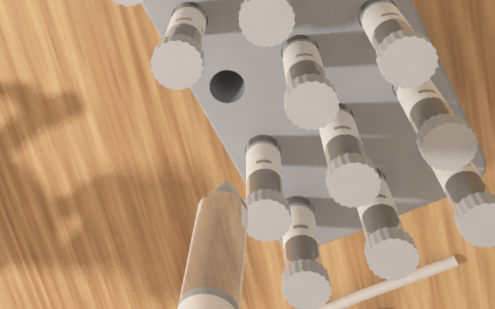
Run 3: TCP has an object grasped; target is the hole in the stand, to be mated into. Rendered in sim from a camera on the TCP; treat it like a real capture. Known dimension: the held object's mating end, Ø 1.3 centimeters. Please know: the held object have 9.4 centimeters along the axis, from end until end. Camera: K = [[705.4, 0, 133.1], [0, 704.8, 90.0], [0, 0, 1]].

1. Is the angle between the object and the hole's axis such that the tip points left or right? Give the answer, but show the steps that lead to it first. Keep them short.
Tip at (226, 186)
30 mm back along its center line: (216, 259)
If it were straight, that would be at (223, 249)
The difference has a component of 6.6 px left
At about 4.35 px/mm, that's 6.6 / 4.35 = 1.5 mm
Its back end leans asin(1.5 / 30) = 3° that way, so its tip points right
=> Right

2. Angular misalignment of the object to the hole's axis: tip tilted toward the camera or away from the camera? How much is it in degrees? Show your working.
Tip at (226, 186)
30 mm back along its center line: (216, 259)
If it were straight, that would be at (223, 249)
The difference has a component of 10.6 px away from the camera
At about 3.64 px/mm, that's 10.6 / 3.64 = 2.9 mm
Its back end leans asin(2.9 / 30) = 6° that way, so its tip points toward the camera
=> 6° toward

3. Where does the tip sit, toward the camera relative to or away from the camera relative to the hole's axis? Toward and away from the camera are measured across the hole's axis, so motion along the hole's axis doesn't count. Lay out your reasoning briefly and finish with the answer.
Tip at (226, 186), hole at (227, 86)
Gap along the axis ≈ 86.4 mm
Pushed straight in, it lands at (232, 76)
Its miss has a component of 10.6 px toward the camera
Scale that way ≈ 2.44 px/mm
Offset = 10.6 / 2.44 = 4.3 mm
=> Toward

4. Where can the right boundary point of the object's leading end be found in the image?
(232, 186)

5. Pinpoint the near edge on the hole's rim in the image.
(228, 70)

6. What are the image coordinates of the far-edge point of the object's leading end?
(226, 191)

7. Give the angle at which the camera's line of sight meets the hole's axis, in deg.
21

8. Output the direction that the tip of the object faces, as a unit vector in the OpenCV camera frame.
[0.20, -0.45, 0.87]

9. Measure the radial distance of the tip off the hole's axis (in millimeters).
4.7
